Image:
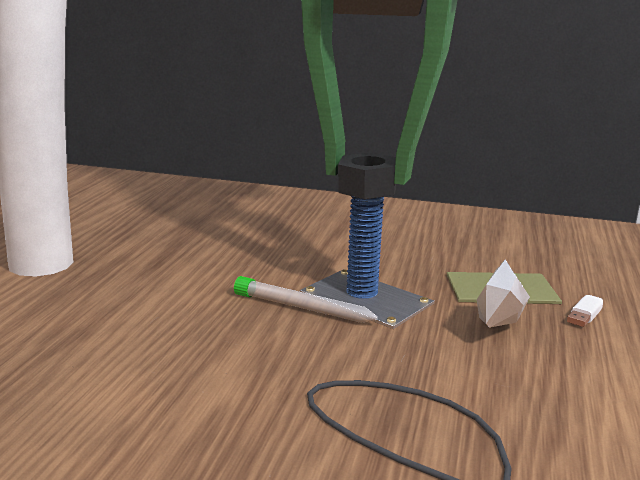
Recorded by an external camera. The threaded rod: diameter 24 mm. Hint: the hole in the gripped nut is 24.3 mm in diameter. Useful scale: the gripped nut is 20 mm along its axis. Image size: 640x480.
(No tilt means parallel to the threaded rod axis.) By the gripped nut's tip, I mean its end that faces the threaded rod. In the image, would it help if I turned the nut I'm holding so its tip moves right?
No

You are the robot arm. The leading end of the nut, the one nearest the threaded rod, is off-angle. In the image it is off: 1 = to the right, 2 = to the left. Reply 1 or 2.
1
